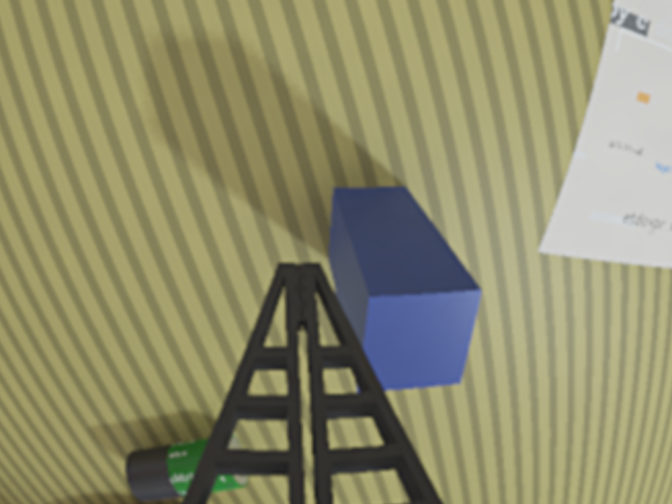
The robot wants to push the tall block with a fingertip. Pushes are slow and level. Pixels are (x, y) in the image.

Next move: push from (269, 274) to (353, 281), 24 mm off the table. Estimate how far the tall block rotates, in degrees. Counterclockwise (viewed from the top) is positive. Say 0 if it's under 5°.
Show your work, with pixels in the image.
In the image, it goes mostly right.
The center of mass is at (388, 272). Projected to the push's height, it's at (376, 246).
The push's line passes below the center of mass.
Pushing right, below the center of mass, turns it counterclockwise.
Answer: 32
